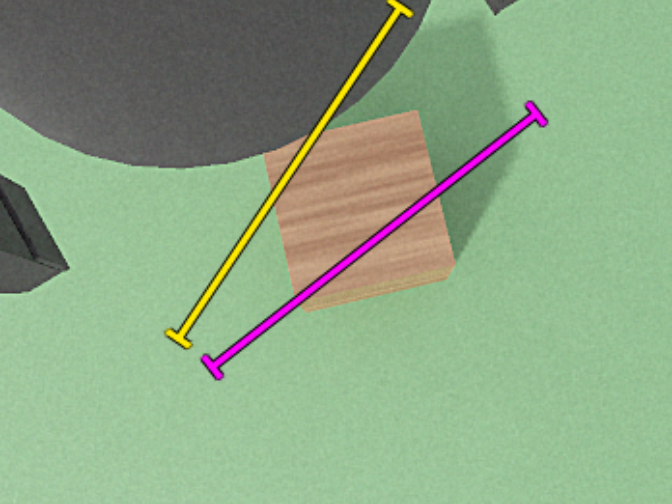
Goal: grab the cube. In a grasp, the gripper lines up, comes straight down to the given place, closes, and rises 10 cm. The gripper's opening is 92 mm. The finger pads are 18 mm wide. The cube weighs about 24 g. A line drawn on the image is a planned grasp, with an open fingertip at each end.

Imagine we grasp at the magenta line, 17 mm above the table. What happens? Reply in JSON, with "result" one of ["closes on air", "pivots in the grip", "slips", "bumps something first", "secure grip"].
{"result": "secure grip"}
